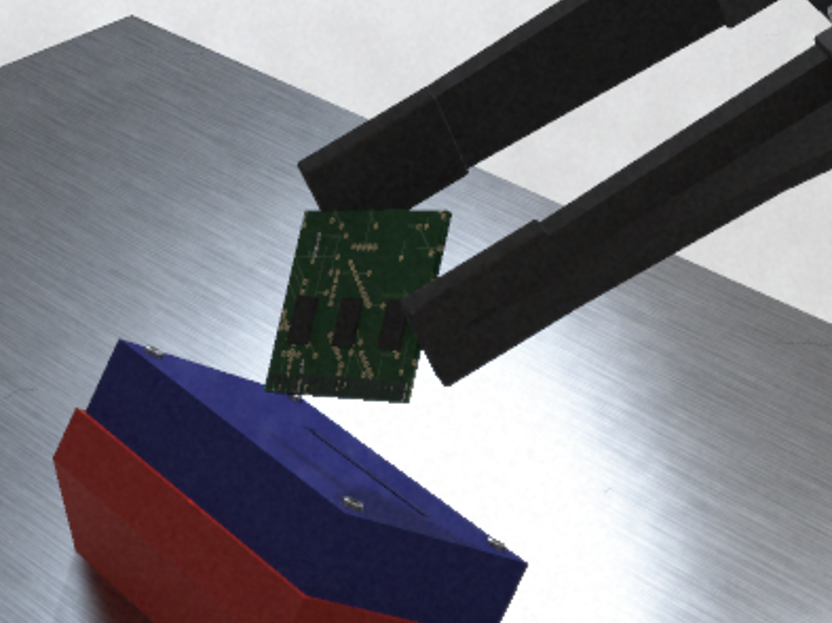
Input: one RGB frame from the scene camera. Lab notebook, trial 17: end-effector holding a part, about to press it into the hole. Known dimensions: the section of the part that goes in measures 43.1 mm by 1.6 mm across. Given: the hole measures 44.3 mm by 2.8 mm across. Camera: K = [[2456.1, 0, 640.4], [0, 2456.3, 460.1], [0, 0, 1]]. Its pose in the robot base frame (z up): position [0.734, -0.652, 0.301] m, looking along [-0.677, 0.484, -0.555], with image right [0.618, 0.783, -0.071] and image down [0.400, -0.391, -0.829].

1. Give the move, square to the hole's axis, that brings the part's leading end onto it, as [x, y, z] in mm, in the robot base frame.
[-6.5, 16.9, -13.7]
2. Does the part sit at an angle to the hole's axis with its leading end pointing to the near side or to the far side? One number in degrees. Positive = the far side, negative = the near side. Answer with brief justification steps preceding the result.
If it were straight, the part would be seen about 81° from end-on
It's seen about 96° from end-on
Its tail end leans 96 - 81 = 15° to the far side, so its leading end points to the near side
So: -15
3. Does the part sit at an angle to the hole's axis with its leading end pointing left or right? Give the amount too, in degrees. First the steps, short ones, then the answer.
Leading end at (334, 397)
30 mm back along its center line: (367, 249)
If it were straight, that would be at (399, 259)
The difference has a component of 33.9 px left
At about 5.17 px/mm, that's 33.9 / 5.17 = 6.6 mm
Its tail end leans asin(6.6 / 30) = 13° that way, so its leading end points right
So: 13 degrees right
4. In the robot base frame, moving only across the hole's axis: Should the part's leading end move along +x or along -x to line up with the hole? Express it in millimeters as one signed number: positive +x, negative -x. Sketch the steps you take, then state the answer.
Move right ≈ 12.3 mm, along [0.65, 0.59, -0.48]
Move to the far side ≈ 19.1 mm, along [-0.76, 0.51, -0.41]
x: 12.3 × 0.65 + 19.1 × -0.76 = -6.5 mm
So: -6.5
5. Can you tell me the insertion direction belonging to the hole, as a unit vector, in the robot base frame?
[0.00, -0.63, -0.78]
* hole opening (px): (367, 471)
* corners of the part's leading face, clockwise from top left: (264, 391), (402, 402), (408, 404), (270, 393)
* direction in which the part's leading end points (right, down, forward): [-0.20, 0.97, -0.11]
